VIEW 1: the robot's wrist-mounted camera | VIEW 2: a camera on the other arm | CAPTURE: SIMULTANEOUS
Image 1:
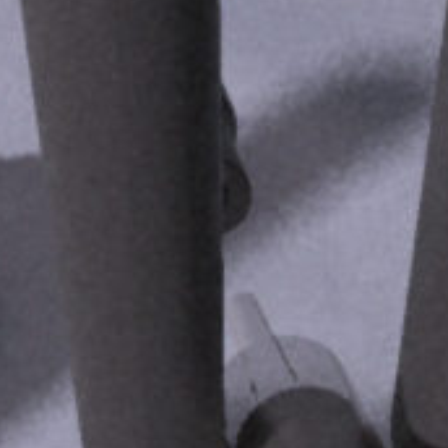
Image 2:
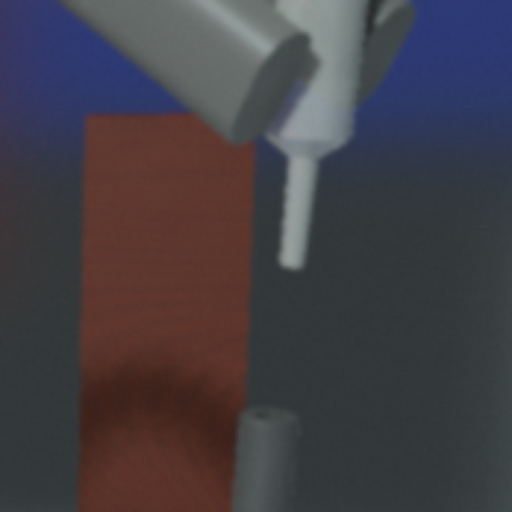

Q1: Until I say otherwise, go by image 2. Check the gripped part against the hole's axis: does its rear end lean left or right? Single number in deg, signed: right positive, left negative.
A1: +1
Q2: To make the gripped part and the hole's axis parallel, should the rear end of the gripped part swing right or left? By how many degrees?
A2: left, 1°
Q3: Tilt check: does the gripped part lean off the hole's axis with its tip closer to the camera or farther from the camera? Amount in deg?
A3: closer, 2°
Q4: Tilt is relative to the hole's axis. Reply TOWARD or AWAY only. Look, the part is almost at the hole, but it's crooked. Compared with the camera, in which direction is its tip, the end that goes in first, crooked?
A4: TOWARD
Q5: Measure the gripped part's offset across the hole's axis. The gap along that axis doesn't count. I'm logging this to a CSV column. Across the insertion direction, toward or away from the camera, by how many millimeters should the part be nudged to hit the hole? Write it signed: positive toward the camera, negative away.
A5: -1
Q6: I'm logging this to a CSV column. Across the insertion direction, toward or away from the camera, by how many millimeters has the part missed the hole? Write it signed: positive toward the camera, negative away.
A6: 1
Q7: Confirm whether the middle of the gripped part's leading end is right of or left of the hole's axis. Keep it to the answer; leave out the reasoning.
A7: right
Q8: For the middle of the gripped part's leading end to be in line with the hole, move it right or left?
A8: left
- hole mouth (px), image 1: [210, 198]
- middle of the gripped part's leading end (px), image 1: [241, 307]
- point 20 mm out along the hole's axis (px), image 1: [236, 273]
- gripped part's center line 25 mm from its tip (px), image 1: [293, 429]
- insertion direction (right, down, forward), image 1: [-0.14, -0.49, 0.86]
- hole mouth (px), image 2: [269, 415]
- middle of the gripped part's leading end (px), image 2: [291, 265]
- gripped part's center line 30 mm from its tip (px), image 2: [315, 63]
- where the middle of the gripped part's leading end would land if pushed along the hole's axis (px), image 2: [278, 418]
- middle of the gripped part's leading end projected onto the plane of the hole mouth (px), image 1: [209, 213]
